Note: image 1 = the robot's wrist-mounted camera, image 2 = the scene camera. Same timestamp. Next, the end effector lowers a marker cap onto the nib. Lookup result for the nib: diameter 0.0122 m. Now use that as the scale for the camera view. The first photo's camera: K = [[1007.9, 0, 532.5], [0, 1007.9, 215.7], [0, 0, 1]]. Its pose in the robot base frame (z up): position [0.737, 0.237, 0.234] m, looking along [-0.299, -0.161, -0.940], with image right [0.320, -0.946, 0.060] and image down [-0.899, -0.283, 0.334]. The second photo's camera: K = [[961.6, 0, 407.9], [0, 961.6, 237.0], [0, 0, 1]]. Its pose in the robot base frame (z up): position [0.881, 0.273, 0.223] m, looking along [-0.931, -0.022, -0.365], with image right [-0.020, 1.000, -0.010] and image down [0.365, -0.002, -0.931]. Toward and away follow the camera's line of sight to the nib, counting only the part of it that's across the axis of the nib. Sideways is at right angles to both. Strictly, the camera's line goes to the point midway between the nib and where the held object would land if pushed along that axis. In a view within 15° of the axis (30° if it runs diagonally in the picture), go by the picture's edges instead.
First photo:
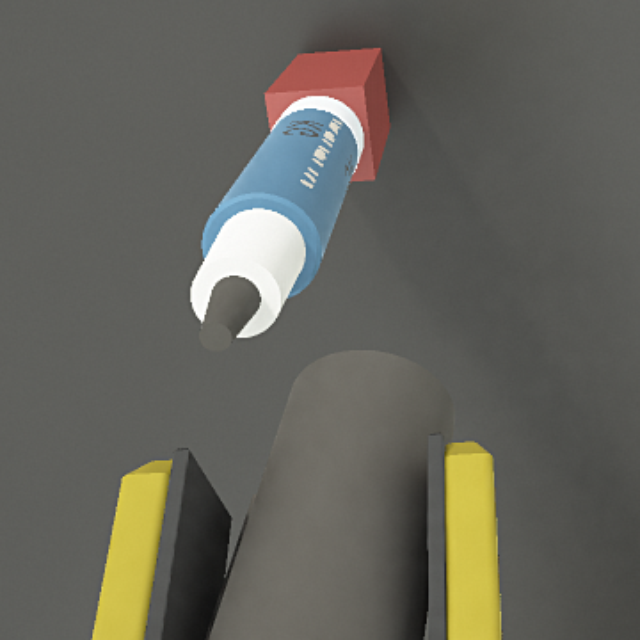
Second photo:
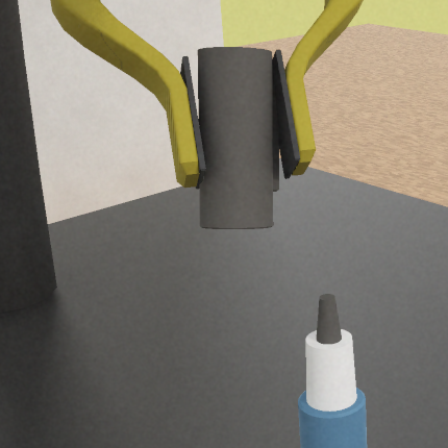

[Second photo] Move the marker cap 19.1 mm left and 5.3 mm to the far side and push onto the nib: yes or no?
No. That move goes the wrong way. Tilt the marker cap's back end 3.2° left and 16.8° to the near side, pivoting on its leading end. Shift the marker cap 19.1 mm right and 5.3 mm to the far side. Then guide it straight on.
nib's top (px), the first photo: (215, 337)
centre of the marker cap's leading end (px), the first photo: (373, 408)
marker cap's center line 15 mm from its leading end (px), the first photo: (341, 542)
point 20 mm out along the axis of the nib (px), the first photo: (165, 431)
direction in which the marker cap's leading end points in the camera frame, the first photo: [0.04, -0.58, 0.81]
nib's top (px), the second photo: (327, 297)
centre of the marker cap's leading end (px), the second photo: (236, 227)
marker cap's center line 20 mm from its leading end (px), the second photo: (235, 134)
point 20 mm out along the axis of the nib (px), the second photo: (323, 216)
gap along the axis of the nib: 20.6 mm
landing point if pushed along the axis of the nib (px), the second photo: (243, 312)
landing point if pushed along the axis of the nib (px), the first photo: (389, 315)
